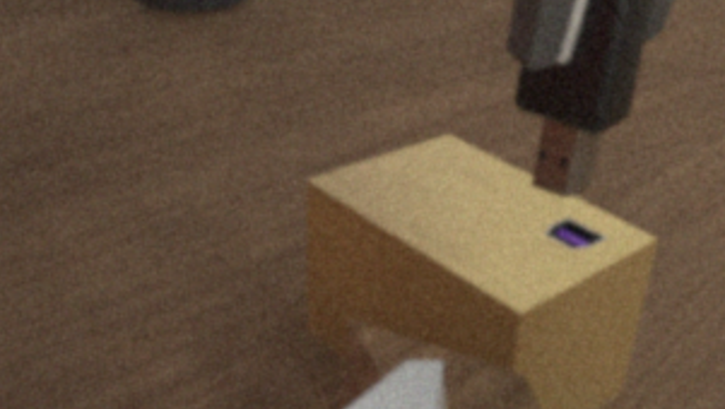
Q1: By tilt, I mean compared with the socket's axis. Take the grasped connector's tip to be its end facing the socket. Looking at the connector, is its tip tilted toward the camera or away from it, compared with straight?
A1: toward
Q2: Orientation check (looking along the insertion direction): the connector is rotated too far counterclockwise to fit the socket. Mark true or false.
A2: True
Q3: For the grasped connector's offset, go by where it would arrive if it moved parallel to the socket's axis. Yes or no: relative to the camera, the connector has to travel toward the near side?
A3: No
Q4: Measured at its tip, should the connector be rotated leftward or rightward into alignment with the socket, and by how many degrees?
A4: Rightward, 2°
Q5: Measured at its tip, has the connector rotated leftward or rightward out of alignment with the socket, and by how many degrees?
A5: Leftward, 2°
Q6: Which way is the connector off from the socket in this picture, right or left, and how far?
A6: Left, 3.9 mm
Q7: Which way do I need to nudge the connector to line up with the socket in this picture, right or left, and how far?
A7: Right, 3.9 mm
